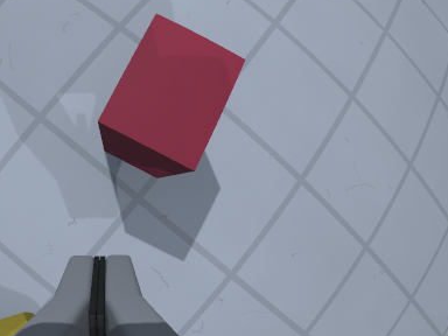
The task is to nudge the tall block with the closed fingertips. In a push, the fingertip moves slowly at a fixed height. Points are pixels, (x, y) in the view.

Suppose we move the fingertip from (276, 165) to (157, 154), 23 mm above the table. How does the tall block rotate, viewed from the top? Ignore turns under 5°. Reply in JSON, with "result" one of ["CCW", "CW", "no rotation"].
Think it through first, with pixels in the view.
In the view, it goes mostly left.
The center of mass is at (157, 116). Projected to the push's height, it's at (153, 123).
The push's line passes below the center of mass.
Pushing left, below the center of mass, turns it clockwise.
Answer: {"result": "CW"}
